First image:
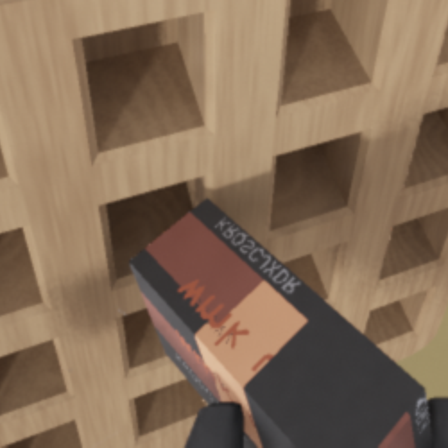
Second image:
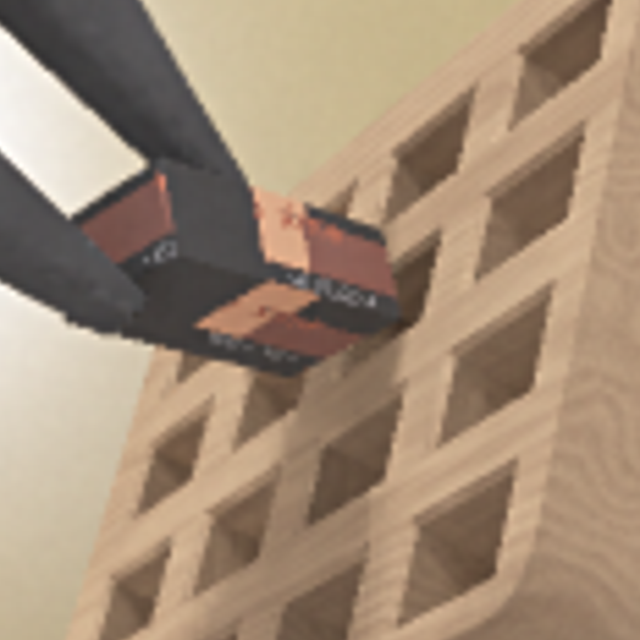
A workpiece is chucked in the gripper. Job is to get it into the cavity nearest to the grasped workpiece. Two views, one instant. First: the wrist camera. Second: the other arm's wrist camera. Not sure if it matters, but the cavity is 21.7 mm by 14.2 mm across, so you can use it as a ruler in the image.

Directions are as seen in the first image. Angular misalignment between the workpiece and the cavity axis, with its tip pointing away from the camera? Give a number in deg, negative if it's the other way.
14
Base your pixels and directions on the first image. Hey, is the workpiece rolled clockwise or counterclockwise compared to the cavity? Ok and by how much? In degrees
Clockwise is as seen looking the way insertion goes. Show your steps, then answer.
Across its tip, its midline runs from (148, 305) to (217, 245)
Matched to the cavity, that would run from (147, 302) to (218, 249)
So it's rolled about 7° counterclockwise
=> Counterclockwise, 7°
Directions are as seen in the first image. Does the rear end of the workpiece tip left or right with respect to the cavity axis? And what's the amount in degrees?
Right, 23°
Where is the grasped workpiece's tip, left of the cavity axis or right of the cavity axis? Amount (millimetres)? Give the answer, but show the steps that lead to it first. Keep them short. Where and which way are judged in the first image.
Tip at (184, 274), cavity at (160, 234)
Gap along the axis ≈ 5.7 mm
Pushed straight in, it lands at (175, 239)
Its miss has a component of 13.2 px right
Scale that way ≈ 6.94 px/mm
Offset = 13.2 / 6.94 = 1.9 mm
=> Right, 1.9 mm
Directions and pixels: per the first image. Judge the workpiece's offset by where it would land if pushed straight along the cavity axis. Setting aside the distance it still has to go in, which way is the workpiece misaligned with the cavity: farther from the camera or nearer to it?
Farther
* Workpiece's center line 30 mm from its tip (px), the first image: (329, 423)
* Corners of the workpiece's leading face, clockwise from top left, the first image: (130, 259), (203, 200), (230, 287), (165, 347)
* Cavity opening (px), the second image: (386, 304)
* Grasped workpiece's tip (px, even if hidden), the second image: (338, 305)
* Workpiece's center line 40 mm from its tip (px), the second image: (112, 241)
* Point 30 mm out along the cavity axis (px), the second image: (196, 202)
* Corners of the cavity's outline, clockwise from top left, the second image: (356, 293), (439, 231), (419, 316), (335, 375)
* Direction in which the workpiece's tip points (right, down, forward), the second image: [0.60, 0.12, 0.79]
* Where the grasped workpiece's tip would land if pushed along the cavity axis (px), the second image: (374, 324)
